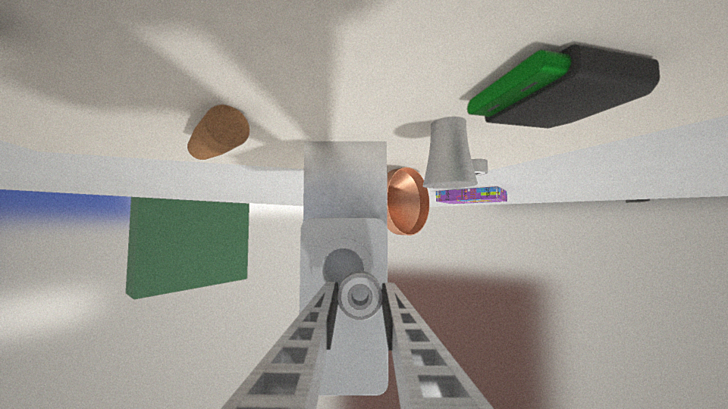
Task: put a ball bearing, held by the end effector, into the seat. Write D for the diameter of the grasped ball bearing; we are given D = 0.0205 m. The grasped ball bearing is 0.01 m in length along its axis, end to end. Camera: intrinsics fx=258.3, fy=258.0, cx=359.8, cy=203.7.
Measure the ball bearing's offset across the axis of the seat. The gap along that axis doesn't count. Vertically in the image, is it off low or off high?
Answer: Low
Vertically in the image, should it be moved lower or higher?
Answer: Higher
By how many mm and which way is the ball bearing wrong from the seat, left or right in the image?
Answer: 8 mm right
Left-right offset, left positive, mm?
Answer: -8 mm
